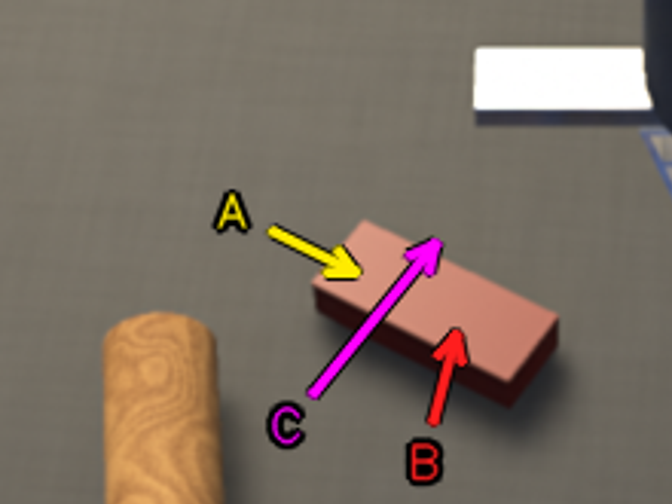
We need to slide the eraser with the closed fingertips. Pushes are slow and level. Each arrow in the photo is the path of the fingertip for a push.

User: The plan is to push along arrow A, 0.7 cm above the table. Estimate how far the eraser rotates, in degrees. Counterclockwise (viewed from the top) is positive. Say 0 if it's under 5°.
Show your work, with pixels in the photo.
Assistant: The push goes from [272, 231] to [354, 272].
In the photo, it goes mostly right.
The center of mass is at [435, 313].
The push's line passes through the center of mass.
Pushing right, through the center of mass, slides it with almost no turn.
Answer: 0
